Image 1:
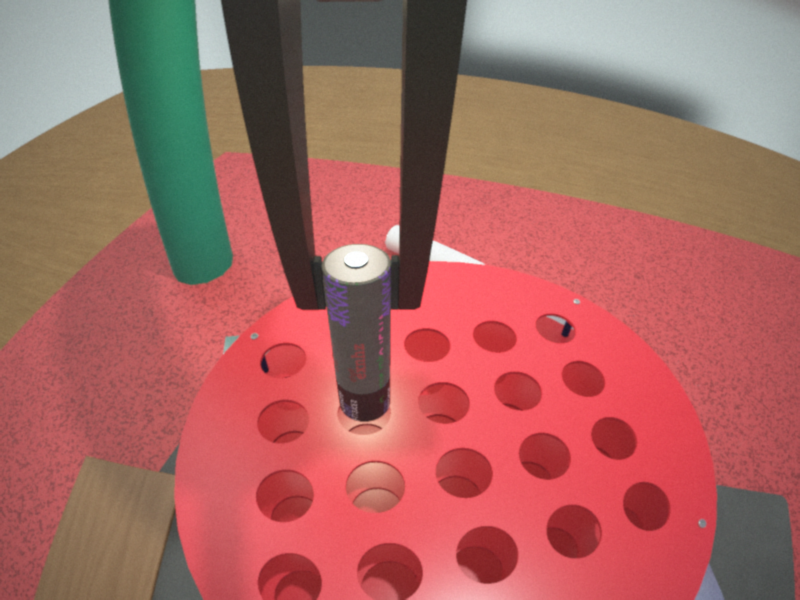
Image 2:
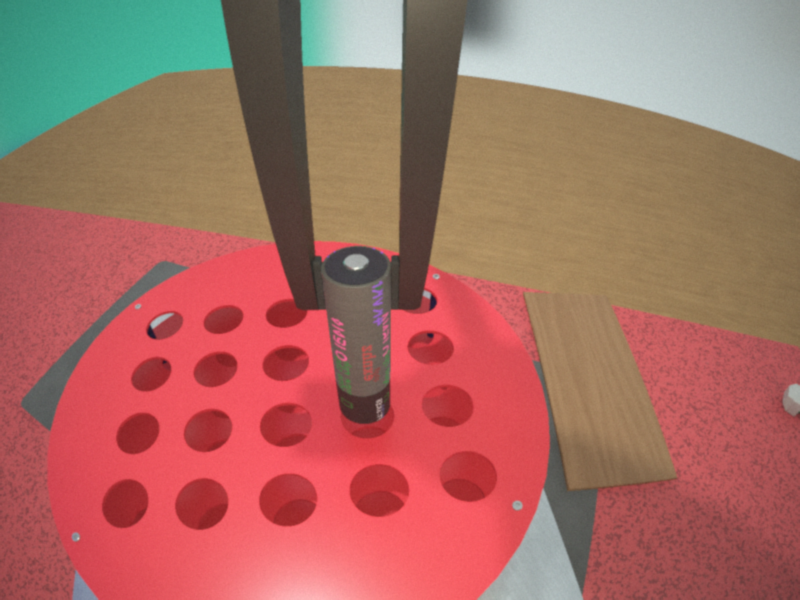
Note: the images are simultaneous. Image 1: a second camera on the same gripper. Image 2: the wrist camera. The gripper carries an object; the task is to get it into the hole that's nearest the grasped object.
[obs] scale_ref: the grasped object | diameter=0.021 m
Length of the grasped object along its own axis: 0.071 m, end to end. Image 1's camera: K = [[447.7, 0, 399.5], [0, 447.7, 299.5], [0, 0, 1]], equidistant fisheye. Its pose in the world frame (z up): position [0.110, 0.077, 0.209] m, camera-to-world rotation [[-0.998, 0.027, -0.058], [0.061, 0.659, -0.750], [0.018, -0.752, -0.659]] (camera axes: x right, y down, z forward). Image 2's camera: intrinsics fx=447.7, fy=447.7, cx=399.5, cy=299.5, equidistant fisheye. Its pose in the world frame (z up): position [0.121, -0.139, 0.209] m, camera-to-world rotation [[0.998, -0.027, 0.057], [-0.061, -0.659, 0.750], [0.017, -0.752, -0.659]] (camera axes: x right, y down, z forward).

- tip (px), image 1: (364, 401)
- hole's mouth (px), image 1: (364, 412)
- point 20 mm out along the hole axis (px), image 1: (361, 383)
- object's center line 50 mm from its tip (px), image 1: (359, 311)
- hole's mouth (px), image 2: (367, 415)
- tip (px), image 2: (364, 403)
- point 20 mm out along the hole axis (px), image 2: (365, 387)
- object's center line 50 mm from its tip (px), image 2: (358, 313)
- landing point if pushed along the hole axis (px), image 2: (365, 415)
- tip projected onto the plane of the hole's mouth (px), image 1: (365, 413)

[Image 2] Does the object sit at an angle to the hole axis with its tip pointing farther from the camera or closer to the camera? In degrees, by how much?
0°

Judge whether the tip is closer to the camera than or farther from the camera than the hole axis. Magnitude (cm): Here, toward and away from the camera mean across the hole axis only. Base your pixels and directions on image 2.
farther, 0.04 cm
